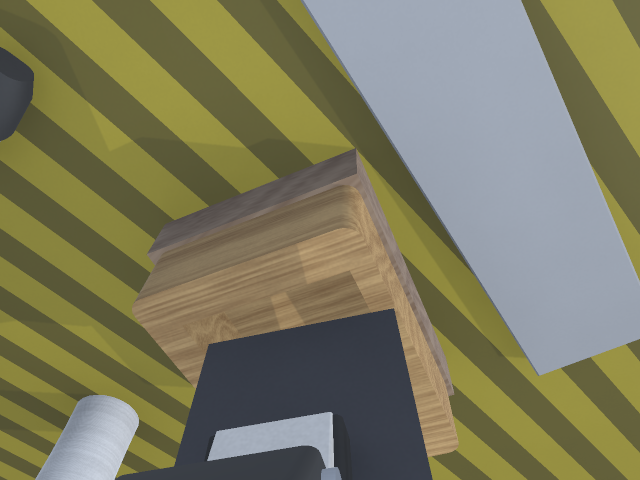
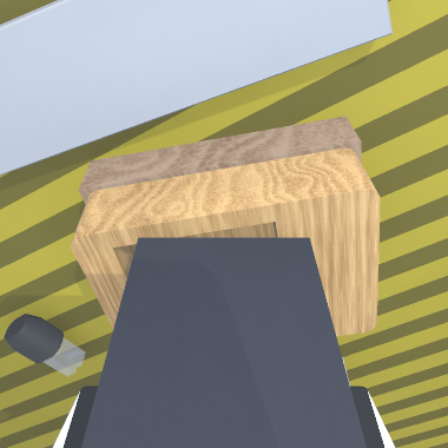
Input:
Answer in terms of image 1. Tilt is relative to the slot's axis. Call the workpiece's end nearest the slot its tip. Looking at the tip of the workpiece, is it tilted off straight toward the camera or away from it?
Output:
Away
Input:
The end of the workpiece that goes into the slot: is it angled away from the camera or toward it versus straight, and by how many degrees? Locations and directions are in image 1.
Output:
Away from the camera, 3°
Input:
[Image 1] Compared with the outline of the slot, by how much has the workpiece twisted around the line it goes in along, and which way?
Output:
Clockwise, 10°.
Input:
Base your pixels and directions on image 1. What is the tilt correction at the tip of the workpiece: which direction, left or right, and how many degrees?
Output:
Right, 3°
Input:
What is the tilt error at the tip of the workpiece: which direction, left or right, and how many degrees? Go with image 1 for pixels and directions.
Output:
Left, 3°
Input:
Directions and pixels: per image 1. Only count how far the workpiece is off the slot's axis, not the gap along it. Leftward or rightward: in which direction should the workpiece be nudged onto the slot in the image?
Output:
Leftward
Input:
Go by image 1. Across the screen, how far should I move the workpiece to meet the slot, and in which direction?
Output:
5.5 mm to the left
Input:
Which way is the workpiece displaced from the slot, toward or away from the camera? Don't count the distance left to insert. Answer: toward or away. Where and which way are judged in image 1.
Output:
away
